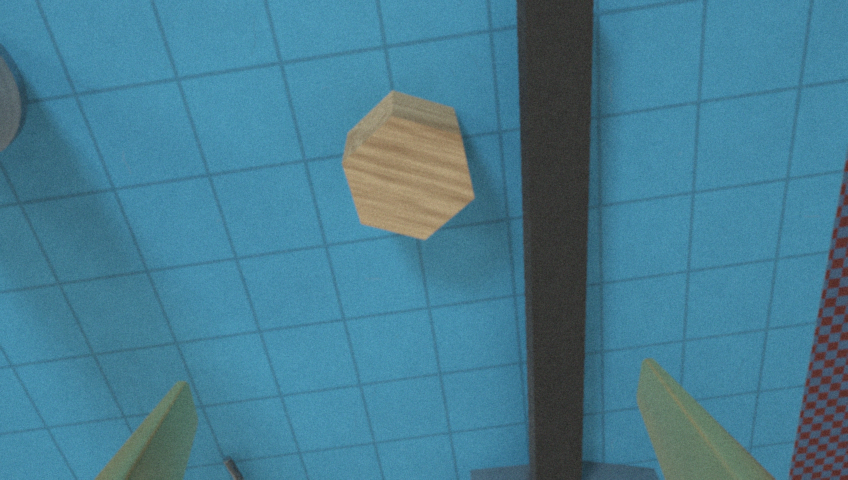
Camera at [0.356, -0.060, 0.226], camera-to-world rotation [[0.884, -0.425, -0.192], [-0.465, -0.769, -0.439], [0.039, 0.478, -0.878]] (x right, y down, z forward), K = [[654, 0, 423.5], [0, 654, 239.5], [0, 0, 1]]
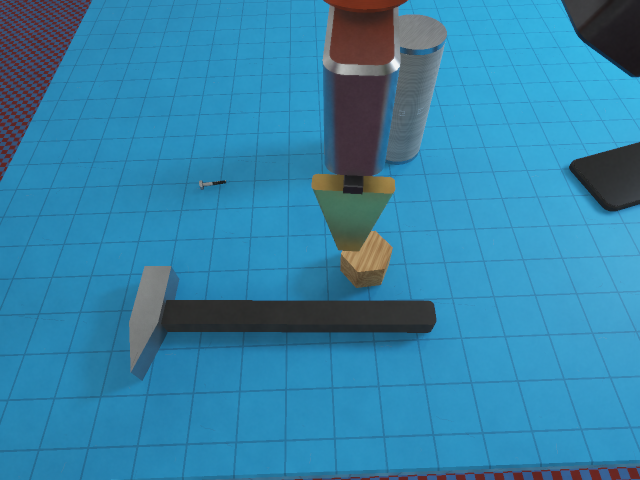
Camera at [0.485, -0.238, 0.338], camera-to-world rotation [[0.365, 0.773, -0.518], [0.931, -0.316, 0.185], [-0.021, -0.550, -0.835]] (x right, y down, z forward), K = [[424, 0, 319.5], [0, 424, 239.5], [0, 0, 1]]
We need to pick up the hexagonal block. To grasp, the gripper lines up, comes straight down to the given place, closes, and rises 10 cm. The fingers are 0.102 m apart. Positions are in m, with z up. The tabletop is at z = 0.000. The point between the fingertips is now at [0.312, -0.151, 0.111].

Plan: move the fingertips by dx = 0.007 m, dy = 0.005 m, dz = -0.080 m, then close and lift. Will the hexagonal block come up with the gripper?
No.
